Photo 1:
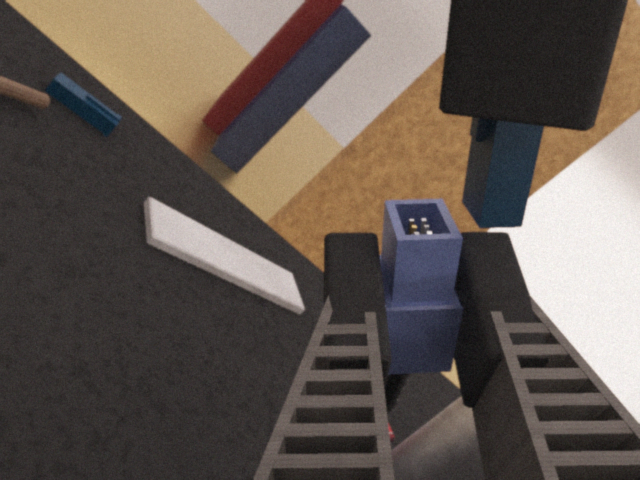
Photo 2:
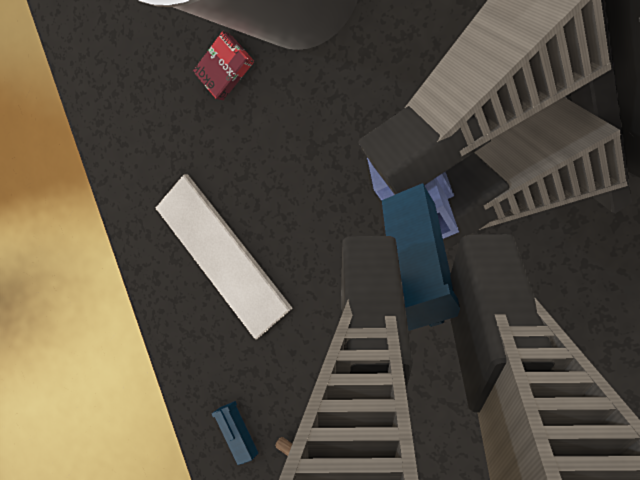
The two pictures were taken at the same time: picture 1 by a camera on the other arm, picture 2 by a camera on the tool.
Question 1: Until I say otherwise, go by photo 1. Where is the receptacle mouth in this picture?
(421, 218)

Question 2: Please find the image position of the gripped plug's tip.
(490, 215)

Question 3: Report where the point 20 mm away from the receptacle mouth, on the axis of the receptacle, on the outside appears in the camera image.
(436, 91)

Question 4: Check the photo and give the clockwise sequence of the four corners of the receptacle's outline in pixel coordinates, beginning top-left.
(394, 204), (435, 203), (450, 233), (405, 234)

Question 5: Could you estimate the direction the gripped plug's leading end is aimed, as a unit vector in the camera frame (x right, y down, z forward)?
[0.00, 0.87, 0.49]

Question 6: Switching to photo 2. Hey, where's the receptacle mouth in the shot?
(425, 230)

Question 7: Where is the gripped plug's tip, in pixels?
(408, 200)

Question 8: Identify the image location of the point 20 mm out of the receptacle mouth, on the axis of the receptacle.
(446, 304)

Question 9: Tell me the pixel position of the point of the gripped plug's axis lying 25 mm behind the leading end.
(425, 301)

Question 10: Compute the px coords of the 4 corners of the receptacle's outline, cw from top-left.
(399, 229), (439, 212), (450, 230), (411, 247)

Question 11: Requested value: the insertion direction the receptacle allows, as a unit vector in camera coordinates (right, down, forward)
[-0.06, -0.73, 0.68]

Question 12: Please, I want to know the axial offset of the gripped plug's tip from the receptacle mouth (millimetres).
0.4 mm

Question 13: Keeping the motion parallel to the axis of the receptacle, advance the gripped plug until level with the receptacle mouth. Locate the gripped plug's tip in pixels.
(407, 199)

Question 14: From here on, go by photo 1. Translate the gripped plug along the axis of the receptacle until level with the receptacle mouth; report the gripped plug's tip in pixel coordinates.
(489, 217)

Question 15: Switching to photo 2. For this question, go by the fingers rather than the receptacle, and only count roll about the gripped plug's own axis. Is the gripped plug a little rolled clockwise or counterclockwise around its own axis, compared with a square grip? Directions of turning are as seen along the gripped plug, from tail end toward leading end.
counterclockwise

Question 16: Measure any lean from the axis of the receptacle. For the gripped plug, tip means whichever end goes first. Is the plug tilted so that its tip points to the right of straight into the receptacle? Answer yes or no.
yes

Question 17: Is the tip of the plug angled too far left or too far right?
Too far right

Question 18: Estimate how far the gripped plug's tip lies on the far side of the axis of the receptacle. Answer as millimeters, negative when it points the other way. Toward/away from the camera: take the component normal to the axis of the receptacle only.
-10.6

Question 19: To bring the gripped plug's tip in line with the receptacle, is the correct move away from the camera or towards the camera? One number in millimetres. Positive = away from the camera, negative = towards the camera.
10.6

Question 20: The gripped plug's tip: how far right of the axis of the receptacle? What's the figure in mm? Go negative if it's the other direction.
-1.8

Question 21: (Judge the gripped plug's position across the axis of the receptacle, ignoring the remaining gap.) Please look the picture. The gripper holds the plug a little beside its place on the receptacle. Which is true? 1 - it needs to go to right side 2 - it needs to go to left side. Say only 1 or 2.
1

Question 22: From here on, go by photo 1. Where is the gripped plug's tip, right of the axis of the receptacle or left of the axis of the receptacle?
right
